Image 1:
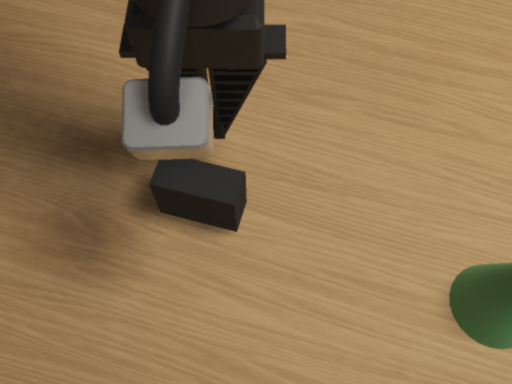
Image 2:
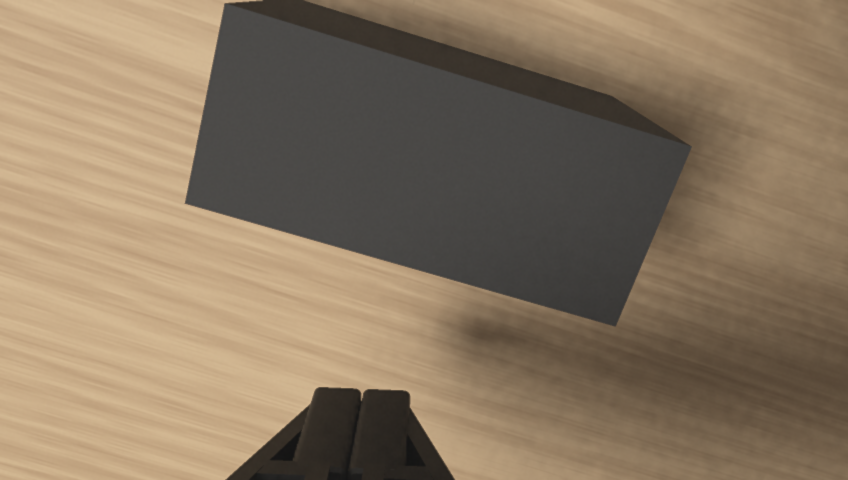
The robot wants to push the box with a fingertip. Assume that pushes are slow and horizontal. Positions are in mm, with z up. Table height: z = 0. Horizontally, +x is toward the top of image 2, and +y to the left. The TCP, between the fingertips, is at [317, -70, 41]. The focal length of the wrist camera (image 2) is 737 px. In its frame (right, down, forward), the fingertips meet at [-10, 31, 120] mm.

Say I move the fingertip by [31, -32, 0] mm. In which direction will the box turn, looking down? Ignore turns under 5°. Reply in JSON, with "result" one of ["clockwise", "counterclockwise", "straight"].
{"result": "counterclockwise"}

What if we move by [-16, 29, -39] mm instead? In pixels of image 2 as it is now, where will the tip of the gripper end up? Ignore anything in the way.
[250, 389]
